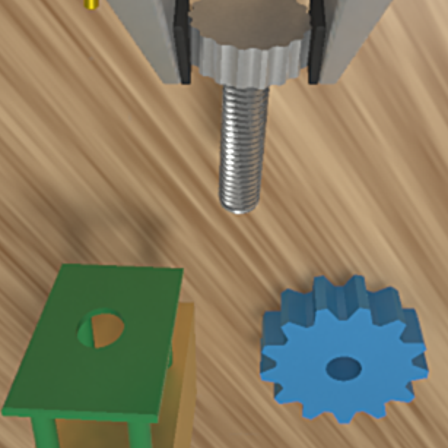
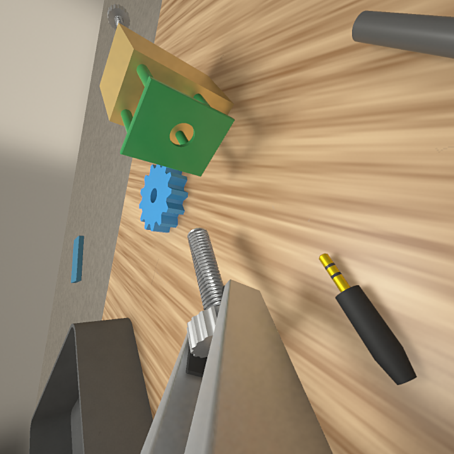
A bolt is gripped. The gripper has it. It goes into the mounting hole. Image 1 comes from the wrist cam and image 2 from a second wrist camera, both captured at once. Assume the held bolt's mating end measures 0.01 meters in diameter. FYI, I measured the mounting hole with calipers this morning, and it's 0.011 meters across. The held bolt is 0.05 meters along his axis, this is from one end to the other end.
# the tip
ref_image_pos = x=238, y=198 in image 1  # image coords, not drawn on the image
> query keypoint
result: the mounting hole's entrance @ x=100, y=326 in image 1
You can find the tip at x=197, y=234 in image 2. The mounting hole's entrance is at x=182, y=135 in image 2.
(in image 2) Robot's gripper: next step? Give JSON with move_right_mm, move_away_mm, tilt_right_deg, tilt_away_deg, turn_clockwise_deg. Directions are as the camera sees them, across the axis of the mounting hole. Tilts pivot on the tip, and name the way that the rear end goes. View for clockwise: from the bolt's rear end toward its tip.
{"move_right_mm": 13.5, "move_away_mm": -31.8, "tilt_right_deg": 7, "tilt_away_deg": 4, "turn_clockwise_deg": 0}
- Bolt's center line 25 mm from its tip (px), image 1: x=244, y=116
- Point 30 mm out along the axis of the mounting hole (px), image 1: x=88, y=226
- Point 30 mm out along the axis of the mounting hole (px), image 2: x=207, y=178
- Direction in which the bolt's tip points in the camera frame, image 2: [-0.26, -0.72, 0.64]
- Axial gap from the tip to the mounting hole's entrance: 26.6 mm
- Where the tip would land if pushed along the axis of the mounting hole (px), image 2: x=180, y=197
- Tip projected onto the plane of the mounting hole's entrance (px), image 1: x=237, y=282
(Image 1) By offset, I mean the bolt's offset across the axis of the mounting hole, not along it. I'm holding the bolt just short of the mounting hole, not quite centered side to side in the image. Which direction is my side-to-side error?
Rightward.
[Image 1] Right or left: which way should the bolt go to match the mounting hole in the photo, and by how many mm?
Left, 33.5 mm
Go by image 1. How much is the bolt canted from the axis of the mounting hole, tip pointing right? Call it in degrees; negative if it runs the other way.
-1
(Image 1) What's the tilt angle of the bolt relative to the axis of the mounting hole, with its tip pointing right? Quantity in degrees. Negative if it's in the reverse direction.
-1
